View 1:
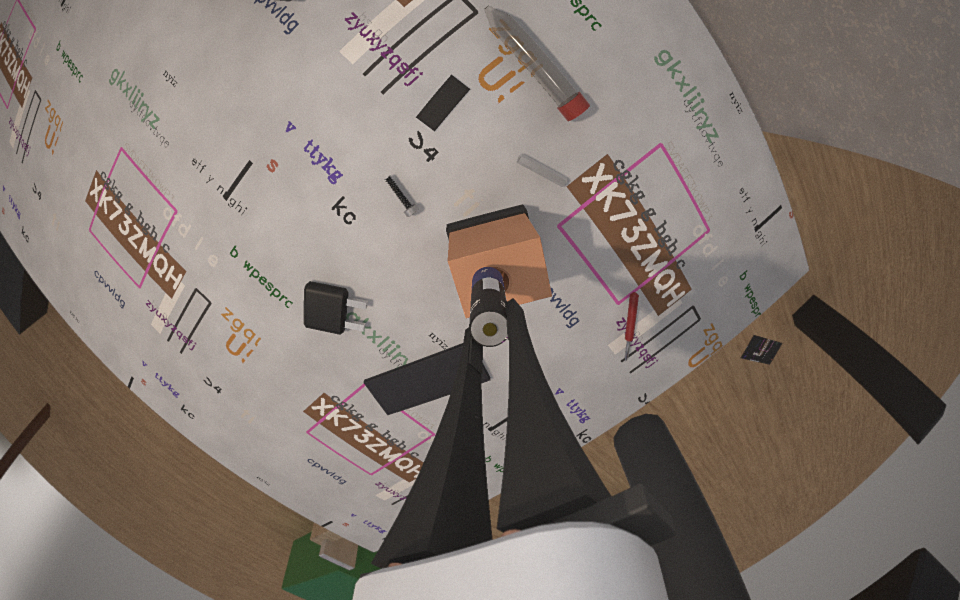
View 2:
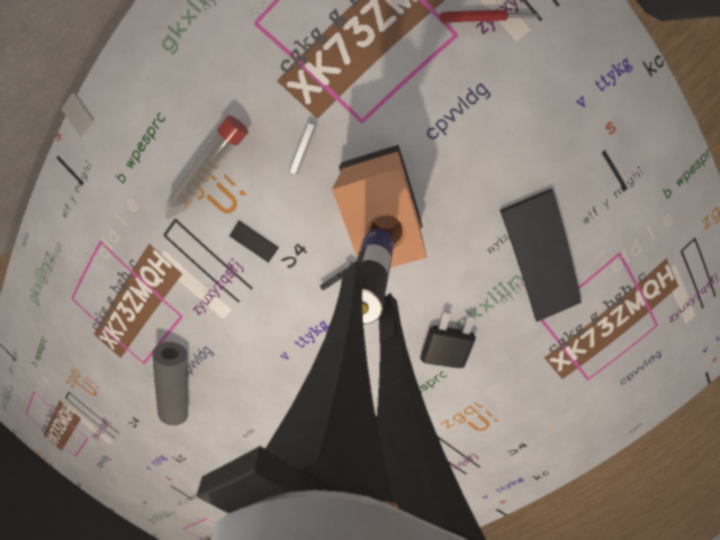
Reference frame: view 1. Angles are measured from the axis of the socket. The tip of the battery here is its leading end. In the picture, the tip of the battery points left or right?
right

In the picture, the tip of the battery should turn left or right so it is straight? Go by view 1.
left

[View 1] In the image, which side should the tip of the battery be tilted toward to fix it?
Left

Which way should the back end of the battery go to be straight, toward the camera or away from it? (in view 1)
Away from the camera, by 5.9°.

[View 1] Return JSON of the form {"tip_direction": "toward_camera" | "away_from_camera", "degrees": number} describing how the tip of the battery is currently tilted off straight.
{"tip_direction": "away_from_camera", "degrees": 5.9}

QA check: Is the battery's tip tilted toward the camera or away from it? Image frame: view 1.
The tip is tilted 5.9° away from the camera.

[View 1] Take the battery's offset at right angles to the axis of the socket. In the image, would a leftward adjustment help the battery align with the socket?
No

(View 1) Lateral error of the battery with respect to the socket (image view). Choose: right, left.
Left

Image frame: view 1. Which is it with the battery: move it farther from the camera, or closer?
Move it farther from the camera, 6 mm.

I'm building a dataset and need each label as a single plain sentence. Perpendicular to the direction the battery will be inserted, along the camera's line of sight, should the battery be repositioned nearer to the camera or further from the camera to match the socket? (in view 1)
It should be repositioned further from the camera.

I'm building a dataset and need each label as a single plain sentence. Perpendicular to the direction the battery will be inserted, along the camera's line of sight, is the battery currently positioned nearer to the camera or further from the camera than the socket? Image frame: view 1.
It is positioned nearer to the camera.
